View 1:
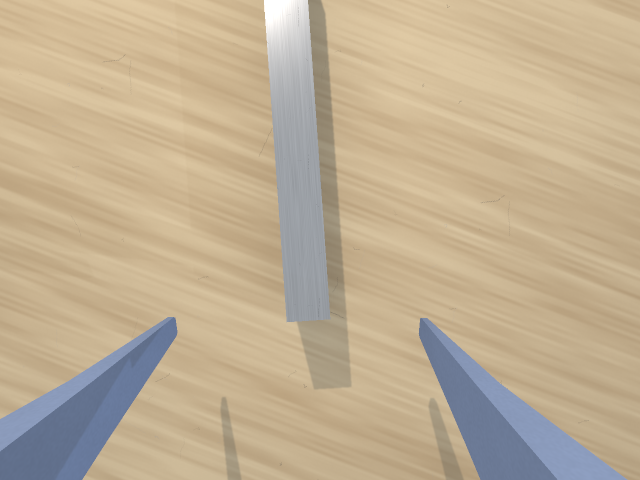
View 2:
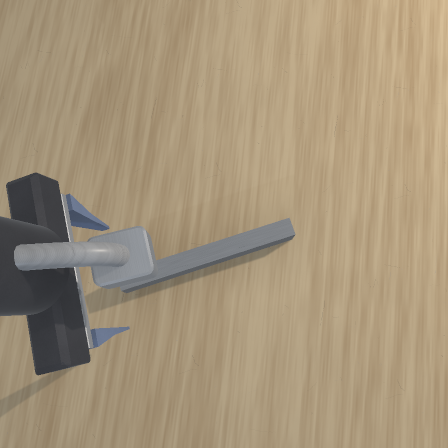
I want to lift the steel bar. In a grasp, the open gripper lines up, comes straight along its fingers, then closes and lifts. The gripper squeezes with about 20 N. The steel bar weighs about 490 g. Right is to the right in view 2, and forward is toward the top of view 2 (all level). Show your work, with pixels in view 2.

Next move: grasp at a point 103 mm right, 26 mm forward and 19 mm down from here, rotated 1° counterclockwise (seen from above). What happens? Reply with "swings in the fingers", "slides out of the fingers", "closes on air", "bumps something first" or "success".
Open fingertips: [221, 206] and [247, 297]
Their height above the table: 8 mm
Way in: clear.
The fingers overlap it by 17 mm from their tips.
Width at the pads: 15 mm
Once gripped, the pads press on it head-on.
Weight: about 490 g
Center of mass: [207, 255]
The pads can hold that.
Answer: success
